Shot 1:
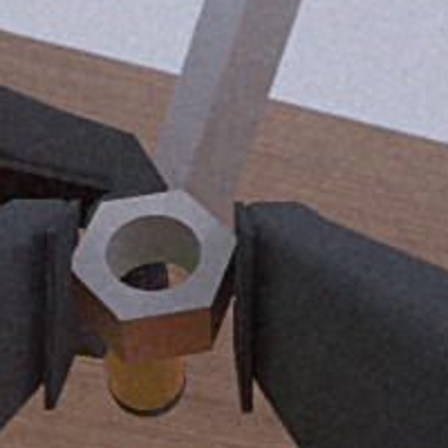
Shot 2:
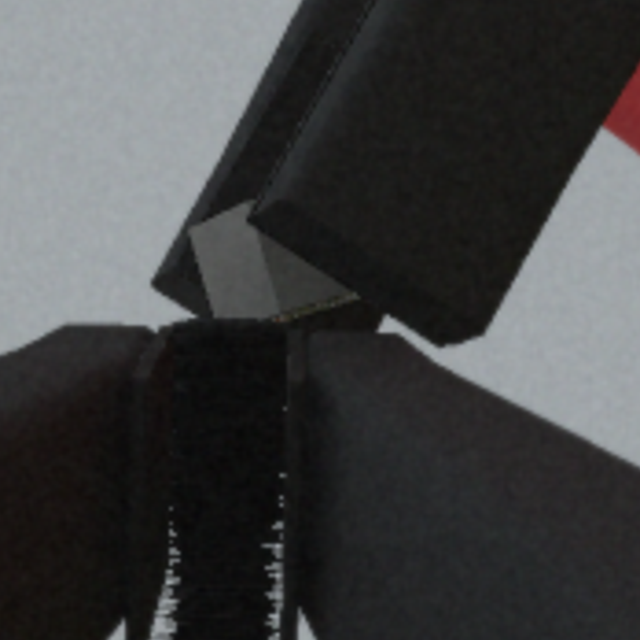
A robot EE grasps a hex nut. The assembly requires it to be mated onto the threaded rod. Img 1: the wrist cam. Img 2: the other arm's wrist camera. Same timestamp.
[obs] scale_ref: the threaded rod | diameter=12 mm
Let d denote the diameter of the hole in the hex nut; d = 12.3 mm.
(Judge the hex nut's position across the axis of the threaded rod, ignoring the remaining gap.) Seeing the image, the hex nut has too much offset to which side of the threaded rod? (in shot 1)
The right
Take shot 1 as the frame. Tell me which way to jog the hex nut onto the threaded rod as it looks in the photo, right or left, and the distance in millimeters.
Left, 3.3 millimeters
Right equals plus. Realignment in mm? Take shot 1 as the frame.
-3.3 mm
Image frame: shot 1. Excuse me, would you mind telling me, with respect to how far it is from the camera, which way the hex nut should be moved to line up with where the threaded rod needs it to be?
Farther from the camera
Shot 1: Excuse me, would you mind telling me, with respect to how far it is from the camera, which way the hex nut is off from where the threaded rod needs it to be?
Too near the camera
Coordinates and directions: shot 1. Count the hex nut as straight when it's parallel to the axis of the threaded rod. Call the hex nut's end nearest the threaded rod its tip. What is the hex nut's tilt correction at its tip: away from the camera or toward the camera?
The tip needs 20° away from the camera.
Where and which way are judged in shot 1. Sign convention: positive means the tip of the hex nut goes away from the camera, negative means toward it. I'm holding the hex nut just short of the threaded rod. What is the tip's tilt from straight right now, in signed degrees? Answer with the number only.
-20
